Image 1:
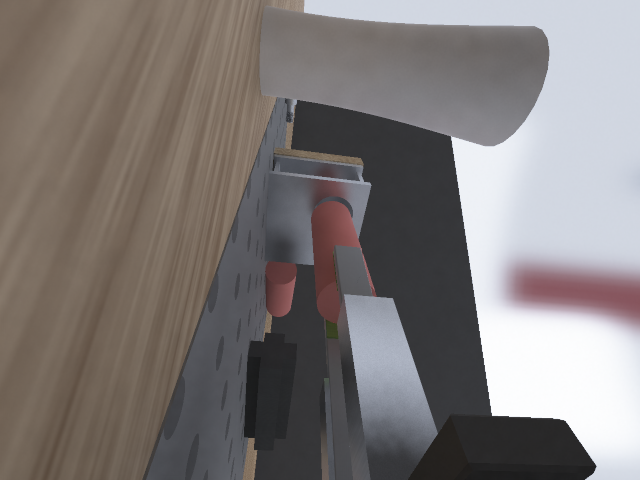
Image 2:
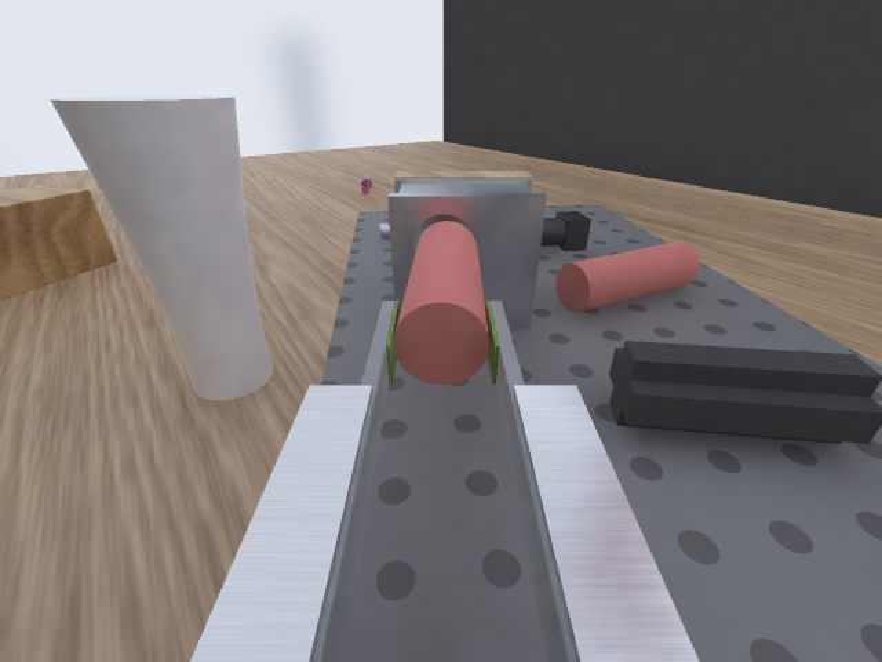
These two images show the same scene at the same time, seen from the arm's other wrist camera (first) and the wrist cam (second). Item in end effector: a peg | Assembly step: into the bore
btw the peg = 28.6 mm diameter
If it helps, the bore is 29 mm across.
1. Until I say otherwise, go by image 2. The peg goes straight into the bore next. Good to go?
No. Shift the peg 1.6 mm left and 1.7 mm closer to the camera. Then guide it straight in.
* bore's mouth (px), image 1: (333, 214)
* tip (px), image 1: (330, 219)
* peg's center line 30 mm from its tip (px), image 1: (335, 240)
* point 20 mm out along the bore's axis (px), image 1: (335, 228)
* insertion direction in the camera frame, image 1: [-0.03, -0.53, 0.84]
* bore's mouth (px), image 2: (443, 244)
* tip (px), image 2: (447, 250)
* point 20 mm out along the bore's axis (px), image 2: (443, 259)
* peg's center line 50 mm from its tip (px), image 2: (444, 294)
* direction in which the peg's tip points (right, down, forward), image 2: [0.03, -0.49, 0.87]
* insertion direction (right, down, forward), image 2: [0.00, -0.51, 0.86]
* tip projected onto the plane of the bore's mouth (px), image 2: (446, 247)
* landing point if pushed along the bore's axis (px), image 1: (330, 216)
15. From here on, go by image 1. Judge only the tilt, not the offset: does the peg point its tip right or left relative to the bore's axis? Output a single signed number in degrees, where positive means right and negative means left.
-1.6
